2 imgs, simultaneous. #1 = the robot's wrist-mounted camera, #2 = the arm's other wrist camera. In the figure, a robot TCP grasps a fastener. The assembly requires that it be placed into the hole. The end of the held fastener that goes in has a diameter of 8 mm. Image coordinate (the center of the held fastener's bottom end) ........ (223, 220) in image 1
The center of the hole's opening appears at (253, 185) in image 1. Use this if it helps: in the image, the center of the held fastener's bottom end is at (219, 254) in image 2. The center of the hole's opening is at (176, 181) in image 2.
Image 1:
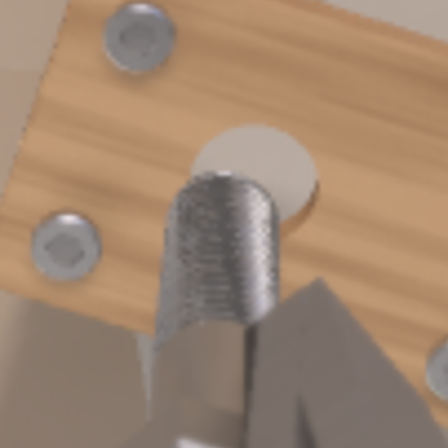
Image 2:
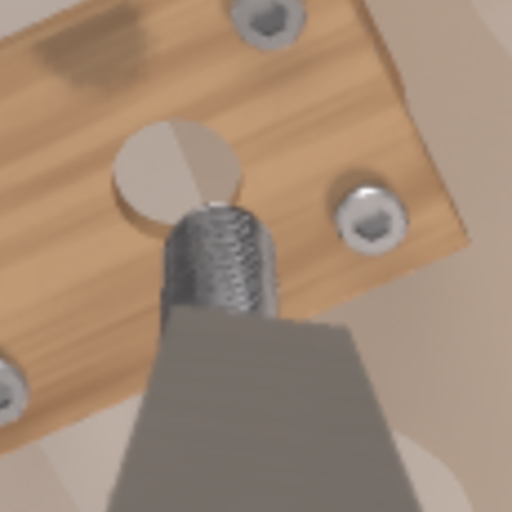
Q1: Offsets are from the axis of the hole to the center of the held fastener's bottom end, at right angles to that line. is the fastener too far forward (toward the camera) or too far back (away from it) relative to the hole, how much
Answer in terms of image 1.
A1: too far forward, 2.3 mm
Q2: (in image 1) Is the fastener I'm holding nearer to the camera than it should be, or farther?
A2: It's nearer than it should be.
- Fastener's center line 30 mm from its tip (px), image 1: (213, 409)
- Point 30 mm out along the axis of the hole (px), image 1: (249, 356)
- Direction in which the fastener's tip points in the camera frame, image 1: [0.00, -0.31, 0.95]
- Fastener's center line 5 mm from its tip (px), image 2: (219, 283)
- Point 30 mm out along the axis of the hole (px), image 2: (169, 356)
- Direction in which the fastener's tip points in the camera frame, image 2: [-0.03, -0.33, 0.94]
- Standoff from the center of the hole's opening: 12.8 mm
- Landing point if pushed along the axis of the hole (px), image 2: (219, 185)
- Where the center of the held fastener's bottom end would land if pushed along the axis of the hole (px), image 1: (226, 155)
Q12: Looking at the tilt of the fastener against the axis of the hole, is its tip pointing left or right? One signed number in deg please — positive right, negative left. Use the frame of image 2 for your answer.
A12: 0
